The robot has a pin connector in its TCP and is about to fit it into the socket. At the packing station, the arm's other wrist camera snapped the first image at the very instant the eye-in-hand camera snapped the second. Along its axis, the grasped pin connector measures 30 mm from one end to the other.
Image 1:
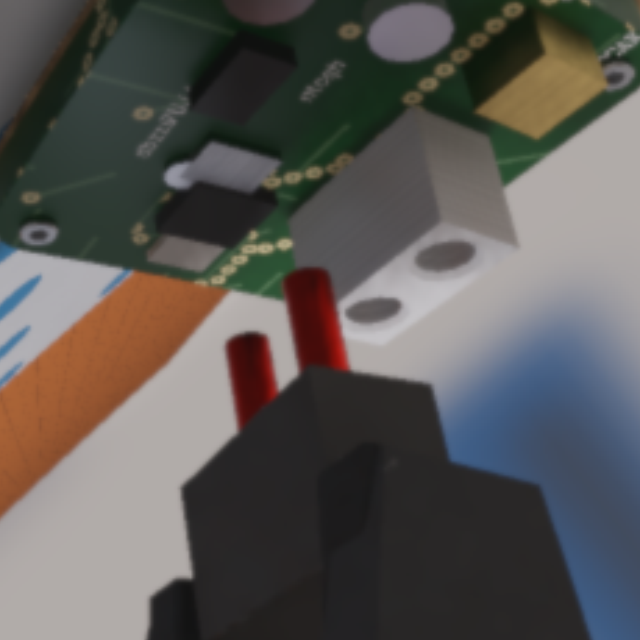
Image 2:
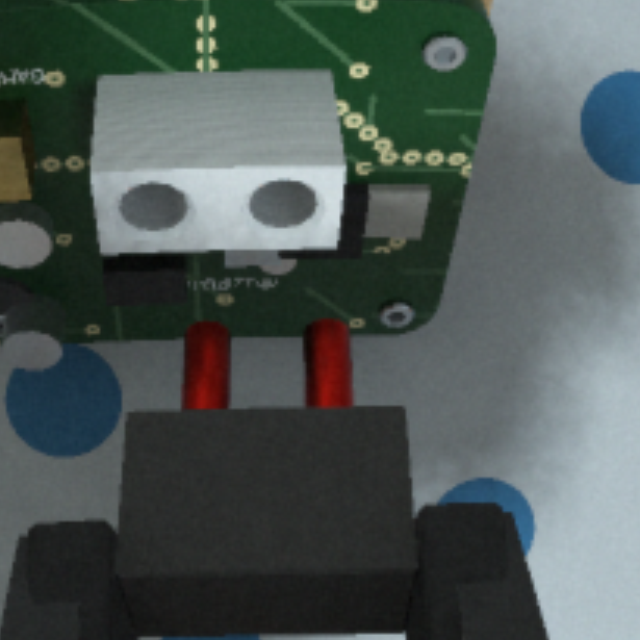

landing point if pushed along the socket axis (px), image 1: (271, 283)
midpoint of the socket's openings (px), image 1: (409, 289)
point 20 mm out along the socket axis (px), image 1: (445, 464)
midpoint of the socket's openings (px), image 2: (218, 210)
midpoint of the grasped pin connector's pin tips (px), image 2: (267, 334)
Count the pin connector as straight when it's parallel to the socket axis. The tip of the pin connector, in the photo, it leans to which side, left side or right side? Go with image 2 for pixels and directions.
right
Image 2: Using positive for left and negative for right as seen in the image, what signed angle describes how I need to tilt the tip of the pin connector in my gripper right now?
3°
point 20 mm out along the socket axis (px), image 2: (224, 380)
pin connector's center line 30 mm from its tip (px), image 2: (268, 602)
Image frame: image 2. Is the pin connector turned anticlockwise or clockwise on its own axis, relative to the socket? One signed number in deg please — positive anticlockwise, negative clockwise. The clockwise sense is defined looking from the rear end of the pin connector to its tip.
3
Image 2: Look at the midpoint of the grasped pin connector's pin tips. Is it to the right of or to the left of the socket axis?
right
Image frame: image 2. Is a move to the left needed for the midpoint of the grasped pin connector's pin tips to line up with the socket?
yes
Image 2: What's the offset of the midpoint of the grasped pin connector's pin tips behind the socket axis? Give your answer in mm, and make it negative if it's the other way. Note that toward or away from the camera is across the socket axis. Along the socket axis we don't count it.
14.5
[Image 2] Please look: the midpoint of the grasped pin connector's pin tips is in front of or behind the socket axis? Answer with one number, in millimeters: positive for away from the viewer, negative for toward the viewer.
14.5
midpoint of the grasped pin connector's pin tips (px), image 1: (275, 312)
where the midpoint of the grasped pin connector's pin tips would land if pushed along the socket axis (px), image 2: (265, 308)
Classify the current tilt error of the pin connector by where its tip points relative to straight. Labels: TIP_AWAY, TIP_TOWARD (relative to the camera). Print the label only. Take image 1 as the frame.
TIP_AWAY
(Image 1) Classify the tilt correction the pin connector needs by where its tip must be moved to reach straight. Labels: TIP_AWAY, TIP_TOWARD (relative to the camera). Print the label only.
TIP_TOWARD
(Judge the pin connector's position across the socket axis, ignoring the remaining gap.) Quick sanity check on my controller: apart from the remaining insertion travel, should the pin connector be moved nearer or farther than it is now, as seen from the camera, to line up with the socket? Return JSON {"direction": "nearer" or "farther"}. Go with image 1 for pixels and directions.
{"direction": "farther"}
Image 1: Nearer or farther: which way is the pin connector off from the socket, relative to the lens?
Nearer
